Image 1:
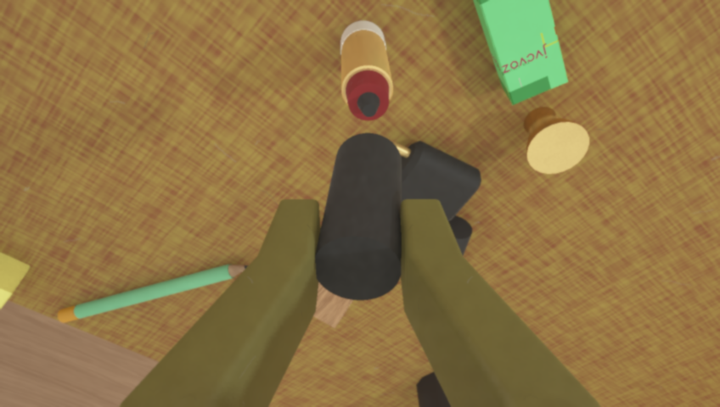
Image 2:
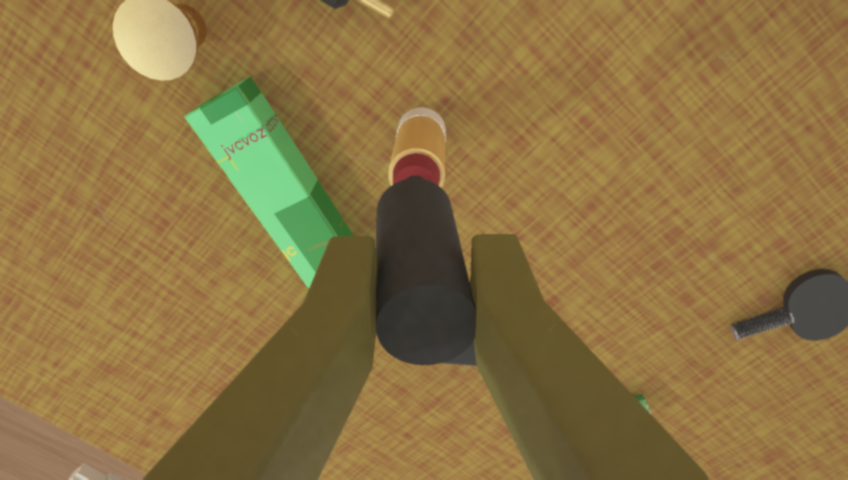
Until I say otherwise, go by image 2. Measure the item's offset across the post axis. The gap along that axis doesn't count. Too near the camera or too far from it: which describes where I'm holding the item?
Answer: Too near the camera.
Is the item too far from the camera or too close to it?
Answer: Too close to the camera, by 5.1 mm.
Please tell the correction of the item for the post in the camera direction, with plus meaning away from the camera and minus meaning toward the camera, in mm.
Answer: +5.1 mm
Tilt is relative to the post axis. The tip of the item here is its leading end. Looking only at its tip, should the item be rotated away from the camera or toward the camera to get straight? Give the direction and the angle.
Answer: Away from the camera, 2°
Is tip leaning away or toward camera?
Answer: toward
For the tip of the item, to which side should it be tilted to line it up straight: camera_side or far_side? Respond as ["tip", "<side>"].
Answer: ["tip", "far_side"]
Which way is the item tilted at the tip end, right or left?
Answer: Left
